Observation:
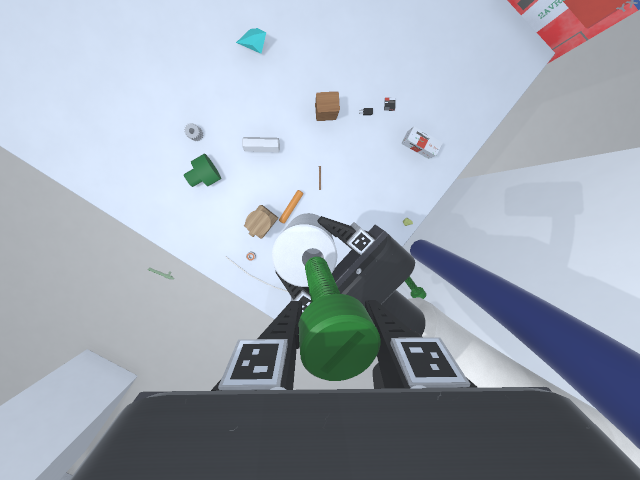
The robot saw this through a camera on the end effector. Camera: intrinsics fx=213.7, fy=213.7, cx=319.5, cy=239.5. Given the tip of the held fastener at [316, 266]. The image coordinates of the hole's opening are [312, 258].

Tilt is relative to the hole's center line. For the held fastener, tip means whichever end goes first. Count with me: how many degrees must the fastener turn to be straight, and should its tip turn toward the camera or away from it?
5 degrees, away from the camera.

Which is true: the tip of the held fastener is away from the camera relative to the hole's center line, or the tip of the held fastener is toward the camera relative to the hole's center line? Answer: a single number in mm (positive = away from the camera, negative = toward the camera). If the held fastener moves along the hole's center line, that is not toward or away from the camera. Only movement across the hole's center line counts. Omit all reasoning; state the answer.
-0.3

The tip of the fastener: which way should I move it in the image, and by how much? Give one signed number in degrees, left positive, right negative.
-8°

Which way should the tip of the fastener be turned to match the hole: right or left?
Right
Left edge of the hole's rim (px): [301, 258]
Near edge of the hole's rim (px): [313, 248]
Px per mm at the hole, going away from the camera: 1.2
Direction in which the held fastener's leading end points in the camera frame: [-0.14, -0.31, 0.94]
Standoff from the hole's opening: 17.8 mm
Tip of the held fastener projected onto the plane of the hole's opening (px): [316, 258]
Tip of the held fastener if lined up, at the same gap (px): [312, 266]
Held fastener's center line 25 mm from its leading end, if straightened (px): [316, 281]
